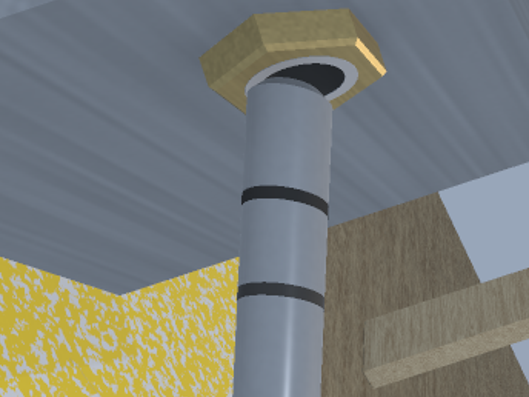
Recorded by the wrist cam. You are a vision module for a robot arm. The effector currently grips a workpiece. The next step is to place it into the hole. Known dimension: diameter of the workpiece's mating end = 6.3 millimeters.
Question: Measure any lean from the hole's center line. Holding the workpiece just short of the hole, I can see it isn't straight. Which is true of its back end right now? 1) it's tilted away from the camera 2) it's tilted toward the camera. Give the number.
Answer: 2

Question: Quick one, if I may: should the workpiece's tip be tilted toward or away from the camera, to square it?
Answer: Toward

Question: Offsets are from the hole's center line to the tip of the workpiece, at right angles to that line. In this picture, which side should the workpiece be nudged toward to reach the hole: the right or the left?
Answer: It should be nudged toward the right.

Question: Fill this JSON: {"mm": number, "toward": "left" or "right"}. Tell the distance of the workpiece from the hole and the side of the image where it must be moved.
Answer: {"mm": 1.0, "toward": "right"}

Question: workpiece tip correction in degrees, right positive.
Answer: -19

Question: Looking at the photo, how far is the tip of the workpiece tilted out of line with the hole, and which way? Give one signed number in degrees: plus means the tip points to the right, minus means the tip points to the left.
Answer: 19°

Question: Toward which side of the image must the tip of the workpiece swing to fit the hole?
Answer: Left

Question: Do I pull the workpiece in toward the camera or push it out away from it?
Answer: Push it out away from the camera, 3.6 mm.

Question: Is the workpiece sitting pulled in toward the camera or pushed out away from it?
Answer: Pulled in toward the camera, 3.6 mm.

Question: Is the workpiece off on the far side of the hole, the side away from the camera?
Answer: No
